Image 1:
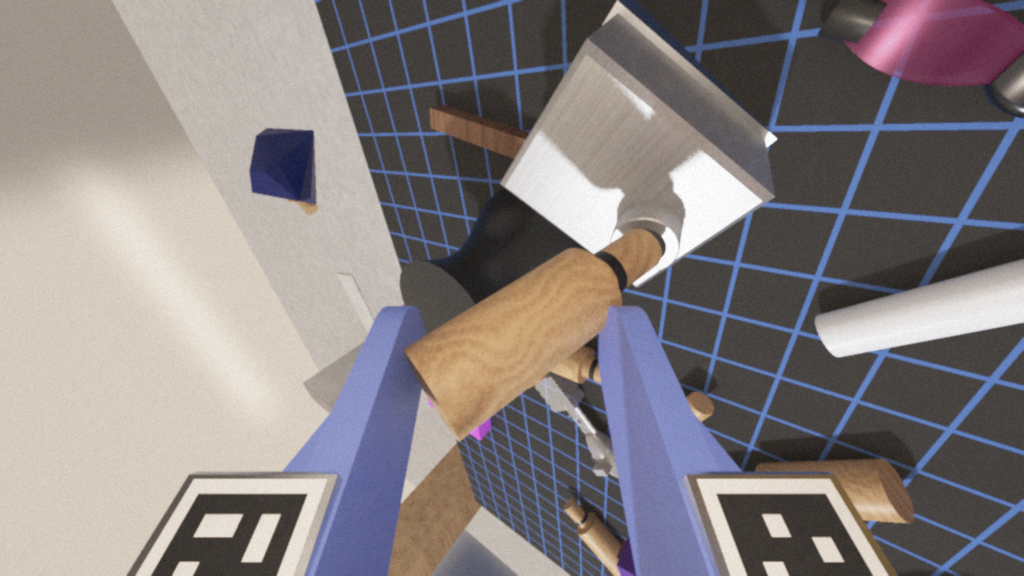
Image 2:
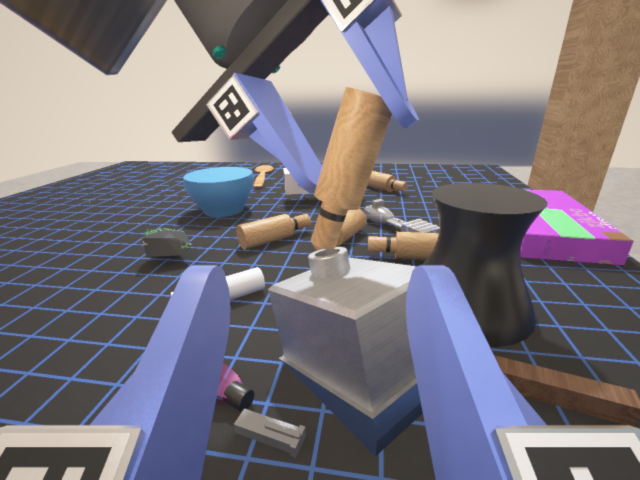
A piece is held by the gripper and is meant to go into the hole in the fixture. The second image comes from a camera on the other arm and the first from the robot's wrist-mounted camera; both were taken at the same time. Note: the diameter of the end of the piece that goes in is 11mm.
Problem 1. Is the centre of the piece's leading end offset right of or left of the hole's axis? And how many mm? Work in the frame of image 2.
1.2 mm left

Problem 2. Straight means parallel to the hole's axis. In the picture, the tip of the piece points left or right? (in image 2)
left

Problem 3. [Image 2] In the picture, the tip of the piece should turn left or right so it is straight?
right

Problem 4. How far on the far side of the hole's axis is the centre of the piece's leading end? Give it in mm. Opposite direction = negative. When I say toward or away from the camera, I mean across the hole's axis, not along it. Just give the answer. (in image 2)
-2.9

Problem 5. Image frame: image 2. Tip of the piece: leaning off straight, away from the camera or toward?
Away
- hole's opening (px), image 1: (643, 247)
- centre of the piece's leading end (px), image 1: (643, 248)
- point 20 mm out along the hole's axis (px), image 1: (629, 298)
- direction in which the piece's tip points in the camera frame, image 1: [0.78, -0.48, 0.39]
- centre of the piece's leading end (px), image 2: (322, 244)
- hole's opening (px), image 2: (327, 252)
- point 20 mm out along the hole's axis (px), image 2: (318, 208)
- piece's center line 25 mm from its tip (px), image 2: (340, 189)
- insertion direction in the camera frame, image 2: [0.19, 0.96, 0.22]
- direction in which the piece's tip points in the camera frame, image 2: [-0.28, 0.89, 0.35]
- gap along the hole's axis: 4.6 mm
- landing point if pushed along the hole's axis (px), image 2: (324, 254)
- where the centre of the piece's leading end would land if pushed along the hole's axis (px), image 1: (645, 237)
